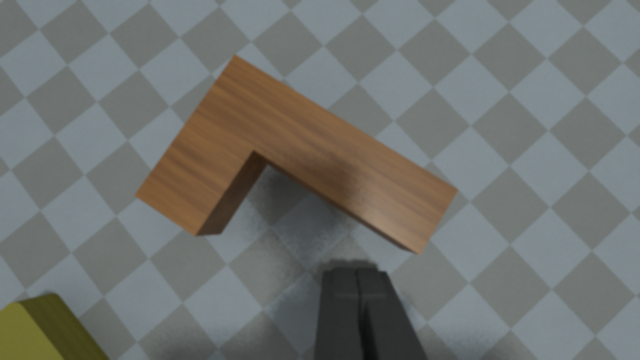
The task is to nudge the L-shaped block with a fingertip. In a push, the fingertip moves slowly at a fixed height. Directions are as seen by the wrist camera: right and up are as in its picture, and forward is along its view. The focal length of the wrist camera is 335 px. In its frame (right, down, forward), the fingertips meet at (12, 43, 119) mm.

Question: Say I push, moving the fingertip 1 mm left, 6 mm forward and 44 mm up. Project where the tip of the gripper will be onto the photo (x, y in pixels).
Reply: (348, 178)

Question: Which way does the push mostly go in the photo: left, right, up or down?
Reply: up

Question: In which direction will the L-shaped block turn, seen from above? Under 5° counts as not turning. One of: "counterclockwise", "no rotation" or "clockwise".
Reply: counterclockwise
